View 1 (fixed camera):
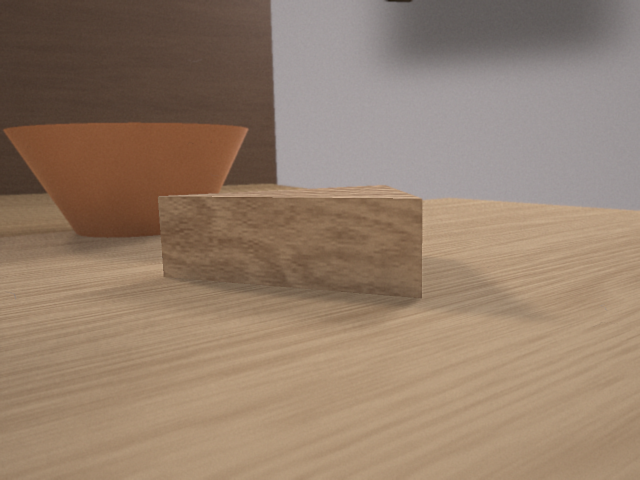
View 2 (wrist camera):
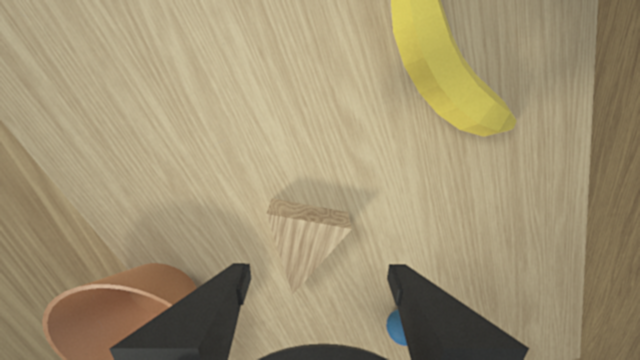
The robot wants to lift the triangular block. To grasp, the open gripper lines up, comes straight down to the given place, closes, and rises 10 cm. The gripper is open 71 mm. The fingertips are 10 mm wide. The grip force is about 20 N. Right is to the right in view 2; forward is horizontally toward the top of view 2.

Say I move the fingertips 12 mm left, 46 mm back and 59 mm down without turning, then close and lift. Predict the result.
The fingers miss it, and close on air.

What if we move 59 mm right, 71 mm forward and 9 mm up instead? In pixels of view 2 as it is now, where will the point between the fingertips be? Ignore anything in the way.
(474, 141)

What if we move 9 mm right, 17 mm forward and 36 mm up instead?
(343, 303)

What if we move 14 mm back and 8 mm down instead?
(319, 279)

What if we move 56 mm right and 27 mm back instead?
(419, 307)
